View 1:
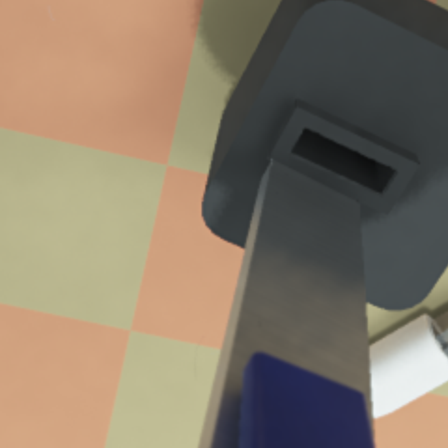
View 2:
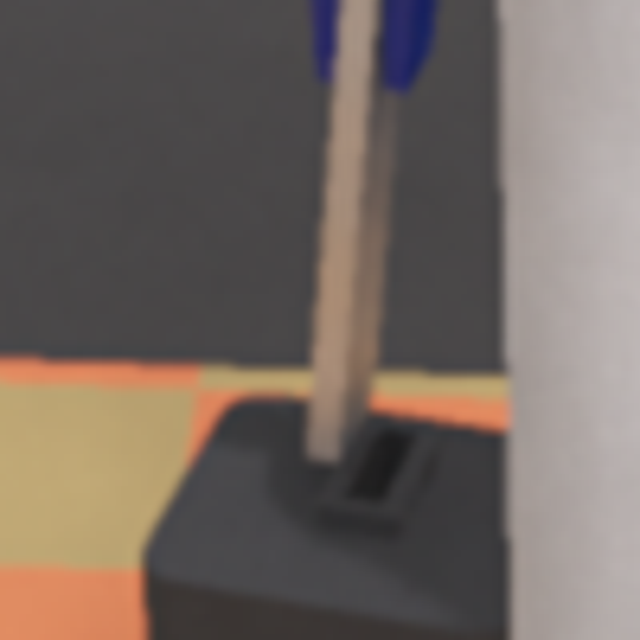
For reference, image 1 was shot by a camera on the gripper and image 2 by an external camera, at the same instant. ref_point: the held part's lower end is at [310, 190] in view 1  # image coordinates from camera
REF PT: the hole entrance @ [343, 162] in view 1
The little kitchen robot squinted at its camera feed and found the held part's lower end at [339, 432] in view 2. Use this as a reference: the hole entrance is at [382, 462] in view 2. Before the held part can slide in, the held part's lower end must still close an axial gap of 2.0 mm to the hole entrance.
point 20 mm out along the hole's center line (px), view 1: [350, 217]
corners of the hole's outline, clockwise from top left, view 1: [304, 128], [396, 171], [381, 195], [290, 153]
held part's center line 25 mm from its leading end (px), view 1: [305, 256]
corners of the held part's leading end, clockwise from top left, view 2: [341, 401], [372, 407], [337, 464], [306, 457]
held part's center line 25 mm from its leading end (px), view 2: [351, 288]
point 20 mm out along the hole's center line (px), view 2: [382, 352]
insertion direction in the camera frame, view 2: [0.04, 0.88, 0.47]
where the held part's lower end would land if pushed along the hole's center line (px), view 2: [339, 443]
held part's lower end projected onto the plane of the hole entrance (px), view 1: [310, 185]

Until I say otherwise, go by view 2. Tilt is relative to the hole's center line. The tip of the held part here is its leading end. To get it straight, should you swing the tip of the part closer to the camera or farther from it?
farther

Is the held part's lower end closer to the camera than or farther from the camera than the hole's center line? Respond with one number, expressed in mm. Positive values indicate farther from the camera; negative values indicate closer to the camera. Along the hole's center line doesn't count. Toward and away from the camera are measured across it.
+5.5

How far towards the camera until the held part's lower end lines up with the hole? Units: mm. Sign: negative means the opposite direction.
+5.5

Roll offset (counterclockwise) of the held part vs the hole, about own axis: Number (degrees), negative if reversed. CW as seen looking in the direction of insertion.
0

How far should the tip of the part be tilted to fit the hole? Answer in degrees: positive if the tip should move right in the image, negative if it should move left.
+4°

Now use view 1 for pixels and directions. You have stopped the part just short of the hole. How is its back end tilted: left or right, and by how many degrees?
Left, 3°

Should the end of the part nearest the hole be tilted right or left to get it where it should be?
left
